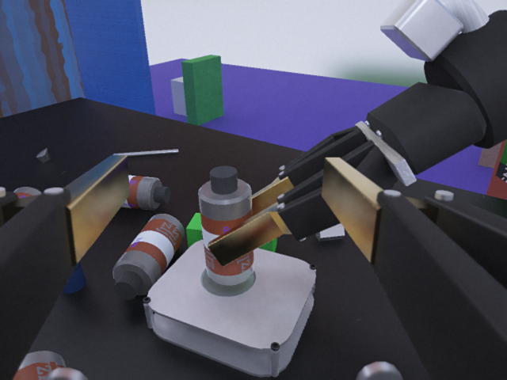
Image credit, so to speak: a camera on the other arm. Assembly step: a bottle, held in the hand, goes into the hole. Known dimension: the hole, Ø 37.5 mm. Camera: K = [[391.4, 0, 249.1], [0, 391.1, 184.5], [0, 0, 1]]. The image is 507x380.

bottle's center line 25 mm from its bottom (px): (228, 243)
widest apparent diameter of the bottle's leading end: 42 px
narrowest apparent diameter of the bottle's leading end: 28 px
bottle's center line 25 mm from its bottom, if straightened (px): (229, 243)
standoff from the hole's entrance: 2.5 mm
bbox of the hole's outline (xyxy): [202, 260, 253, 295]
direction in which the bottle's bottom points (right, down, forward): [0.03, 0.88, 0.48]

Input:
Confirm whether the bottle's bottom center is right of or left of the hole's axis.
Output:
right
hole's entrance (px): (228, 277)

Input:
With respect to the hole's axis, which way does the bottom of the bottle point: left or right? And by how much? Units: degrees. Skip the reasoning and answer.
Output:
right, 1.0°

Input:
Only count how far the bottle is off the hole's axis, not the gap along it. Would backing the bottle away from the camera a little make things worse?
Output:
Yes
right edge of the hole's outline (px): (253, 275)
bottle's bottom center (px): (230, 270)
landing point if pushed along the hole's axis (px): (230, 273)
